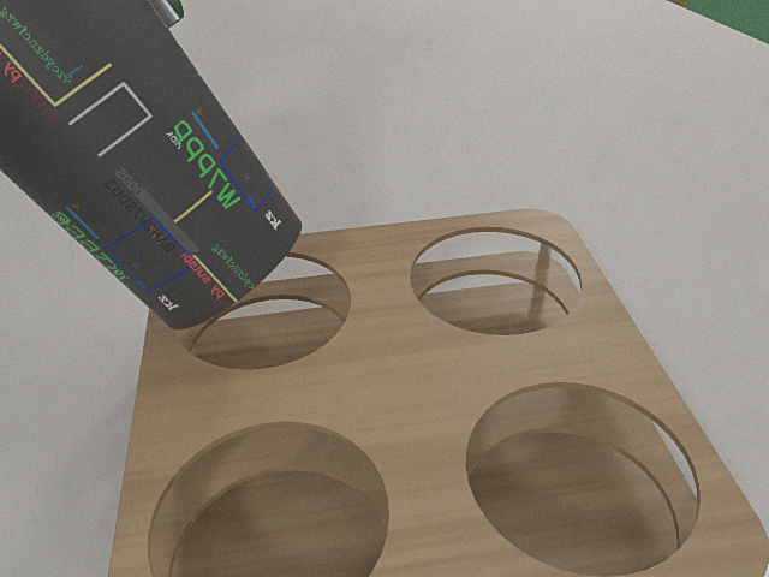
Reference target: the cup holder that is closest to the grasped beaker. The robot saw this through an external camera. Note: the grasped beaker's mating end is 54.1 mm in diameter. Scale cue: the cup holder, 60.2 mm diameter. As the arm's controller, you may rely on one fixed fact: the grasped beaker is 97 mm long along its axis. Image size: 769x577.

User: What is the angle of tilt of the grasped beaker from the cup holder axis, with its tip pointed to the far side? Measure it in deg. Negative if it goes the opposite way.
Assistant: -19
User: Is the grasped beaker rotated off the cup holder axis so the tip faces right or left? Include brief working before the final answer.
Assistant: Tip at x=234, y=270
50 mm back along its center line: x=126, y=145
If it were straight, that would be at x=204, y=130
The difference has a component of 83.3 px left
At about 3.62 px/mm, that's 83.3 / 3.62 = 23.0 mm
Its upper end leans asin(23.0 / 50) = 27° that way, so its tip points right
Answer: right
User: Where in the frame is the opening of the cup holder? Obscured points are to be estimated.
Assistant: x=262, y=304
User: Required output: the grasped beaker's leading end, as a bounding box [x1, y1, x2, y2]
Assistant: [168, 217, 301, 329]
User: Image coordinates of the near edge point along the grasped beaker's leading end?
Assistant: x=227, y=308
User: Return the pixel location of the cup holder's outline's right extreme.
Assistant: x=348, y=287
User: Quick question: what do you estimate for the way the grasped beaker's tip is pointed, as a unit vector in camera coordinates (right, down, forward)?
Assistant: [0.54, 0.73, 0.43]
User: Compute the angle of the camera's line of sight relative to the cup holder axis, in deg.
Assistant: 50
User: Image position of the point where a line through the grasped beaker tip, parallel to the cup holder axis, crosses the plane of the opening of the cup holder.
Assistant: x=242, y=306
